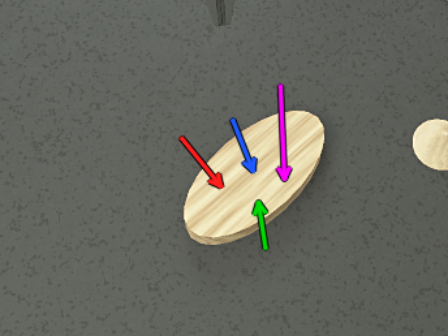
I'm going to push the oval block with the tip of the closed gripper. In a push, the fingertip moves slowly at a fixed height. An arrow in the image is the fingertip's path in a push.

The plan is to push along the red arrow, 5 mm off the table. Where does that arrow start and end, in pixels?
From [181, 138] to [220, 186]

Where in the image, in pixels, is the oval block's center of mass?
[255, 176]

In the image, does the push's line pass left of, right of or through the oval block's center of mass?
Left of it

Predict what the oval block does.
It slides, and turns counterclockwise by about 15° (seen from above).
